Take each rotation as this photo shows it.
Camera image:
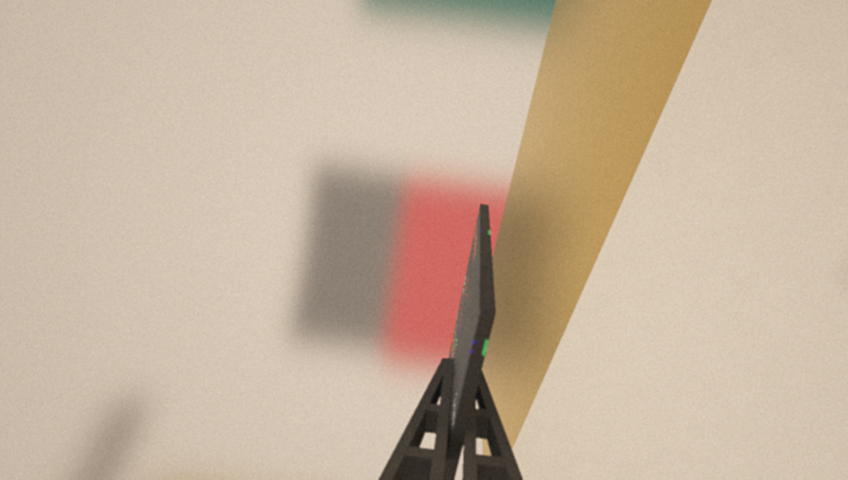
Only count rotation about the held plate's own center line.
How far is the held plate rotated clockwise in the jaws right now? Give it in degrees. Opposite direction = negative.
7

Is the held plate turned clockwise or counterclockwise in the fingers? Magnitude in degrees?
7 deg clockwise
